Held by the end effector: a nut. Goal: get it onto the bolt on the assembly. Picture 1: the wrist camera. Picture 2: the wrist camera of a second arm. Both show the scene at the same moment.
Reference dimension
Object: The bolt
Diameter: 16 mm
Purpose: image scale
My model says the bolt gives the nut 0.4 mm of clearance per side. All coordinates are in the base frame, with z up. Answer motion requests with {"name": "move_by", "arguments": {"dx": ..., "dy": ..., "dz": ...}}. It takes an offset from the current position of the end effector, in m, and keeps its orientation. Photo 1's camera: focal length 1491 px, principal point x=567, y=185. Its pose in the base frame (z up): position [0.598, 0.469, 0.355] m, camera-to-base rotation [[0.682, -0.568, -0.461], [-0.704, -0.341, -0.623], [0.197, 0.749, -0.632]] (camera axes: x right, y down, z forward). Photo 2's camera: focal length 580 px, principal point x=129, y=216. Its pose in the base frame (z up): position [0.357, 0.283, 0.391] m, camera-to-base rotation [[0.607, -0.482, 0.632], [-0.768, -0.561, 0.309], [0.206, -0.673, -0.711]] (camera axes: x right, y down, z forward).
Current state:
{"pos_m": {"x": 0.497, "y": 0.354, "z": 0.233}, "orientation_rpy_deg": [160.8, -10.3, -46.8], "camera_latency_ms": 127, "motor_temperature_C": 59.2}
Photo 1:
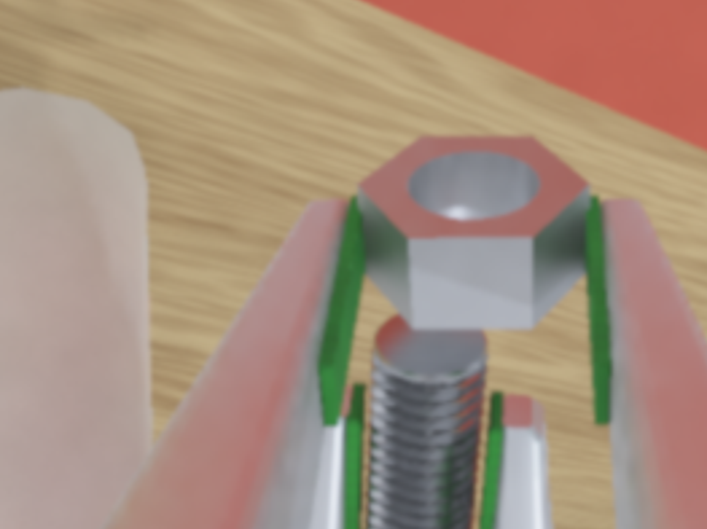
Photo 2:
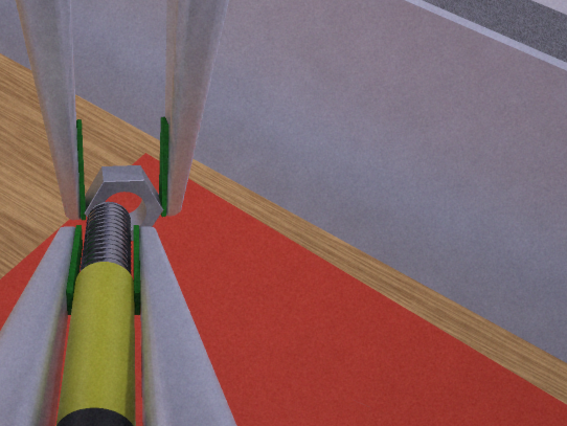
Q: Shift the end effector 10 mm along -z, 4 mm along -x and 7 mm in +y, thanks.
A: {"name": "move_by", "arguments": {"dx": -0.004, "dy": 0.007, "dz": -0.010}}
